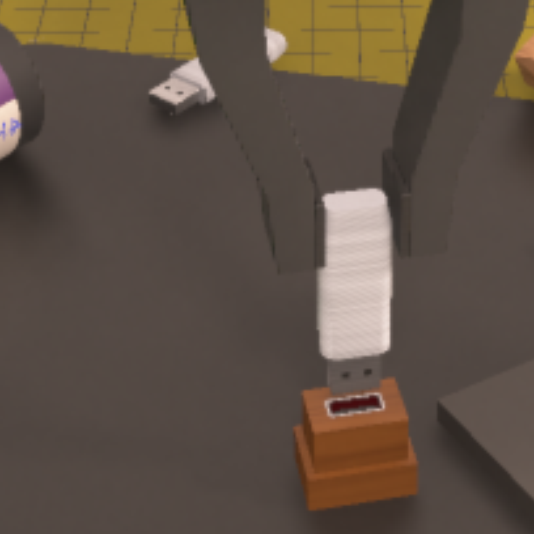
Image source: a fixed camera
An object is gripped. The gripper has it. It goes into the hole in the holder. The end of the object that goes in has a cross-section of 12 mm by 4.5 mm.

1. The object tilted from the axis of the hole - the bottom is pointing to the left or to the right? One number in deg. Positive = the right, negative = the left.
0
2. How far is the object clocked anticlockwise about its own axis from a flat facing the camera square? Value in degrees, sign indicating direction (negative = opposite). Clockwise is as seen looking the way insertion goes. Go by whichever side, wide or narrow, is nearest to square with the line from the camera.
12
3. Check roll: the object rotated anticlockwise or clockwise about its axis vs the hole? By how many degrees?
0°
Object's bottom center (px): (354, 386)
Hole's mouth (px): (354, 405)
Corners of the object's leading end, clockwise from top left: (327, 383), (377, 376), (381, 388), (331, 395)
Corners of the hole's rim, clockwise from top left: (327, 402), (378, 394), (382, 408), (331, 415)
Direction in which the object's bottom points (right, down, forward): [-0.01, 0.81, 0.59]
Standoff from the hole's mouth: 6.0 mm
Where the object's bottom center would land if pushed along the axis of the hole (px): (354, 405)
